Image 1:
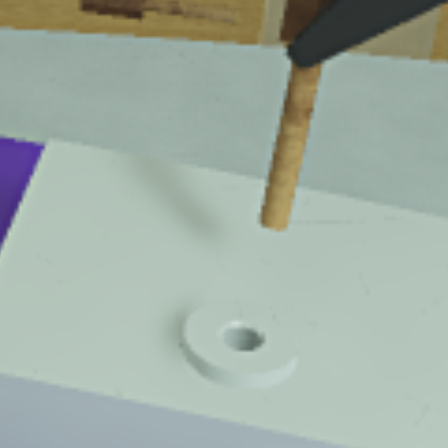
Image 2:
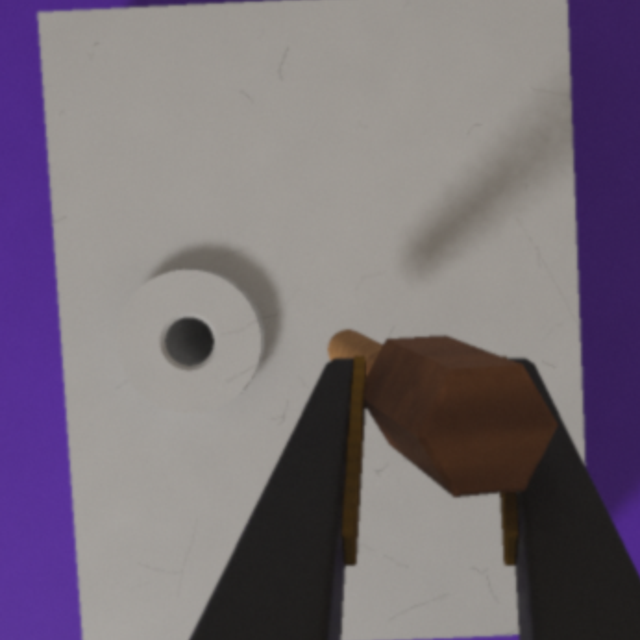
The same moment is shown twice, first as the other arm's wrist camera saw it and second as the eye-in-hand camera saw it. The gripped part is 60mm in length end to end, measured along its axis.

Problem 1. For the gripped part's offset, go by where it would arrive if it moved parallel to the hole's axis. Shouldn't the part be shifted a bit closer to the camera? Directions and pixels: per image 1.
Yes
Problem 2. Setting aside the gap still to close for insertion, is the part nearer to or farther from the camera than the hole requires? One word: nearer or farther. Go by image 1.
farther
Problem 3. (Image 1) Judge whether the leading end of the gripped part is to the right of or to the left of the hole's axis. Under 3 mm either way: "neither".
neither
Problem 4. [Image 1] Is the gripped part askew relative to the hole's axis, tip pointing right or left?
Left
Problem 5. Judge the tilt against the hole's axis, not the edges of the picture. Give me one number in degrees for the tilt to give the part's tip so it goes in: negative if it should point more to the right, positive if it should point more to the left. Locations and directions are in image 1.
-2°
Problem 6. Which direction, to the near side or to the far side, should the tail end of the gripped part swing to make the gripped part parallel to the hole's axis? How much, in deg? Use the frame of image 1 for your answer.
16° to the near side
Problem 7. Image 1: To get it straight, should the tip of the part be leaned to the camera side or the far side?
Lean it 16° to the far side.
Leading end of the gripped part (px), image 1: [272, 225]
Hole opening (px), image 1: [242, 336]
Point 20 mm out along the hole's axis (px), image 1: [257, 246]
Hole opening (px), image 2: [188, 341]
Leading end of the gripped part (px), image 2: [346, 349]
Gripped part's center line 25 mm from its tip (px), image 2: [392, 375]
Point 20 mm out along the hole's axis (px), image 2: [156, 358]
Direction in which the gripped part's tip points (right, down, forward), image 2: [-0.28, -0.09, 0.96]
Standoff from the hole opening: 9 mm
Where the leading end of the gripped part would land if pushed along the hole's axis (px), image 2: [351, 342]
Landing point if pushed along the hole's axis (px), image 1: [266, 263]
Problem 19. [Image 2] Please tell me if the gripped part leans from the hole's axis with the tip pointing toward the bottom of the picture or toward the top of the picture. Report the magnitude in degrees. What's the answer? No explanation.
1° up
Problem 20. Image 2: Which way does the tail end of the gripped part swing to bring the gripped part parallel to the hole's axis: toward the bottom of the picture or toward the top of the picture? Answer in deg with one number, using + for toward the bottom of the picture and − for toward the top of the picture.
-1
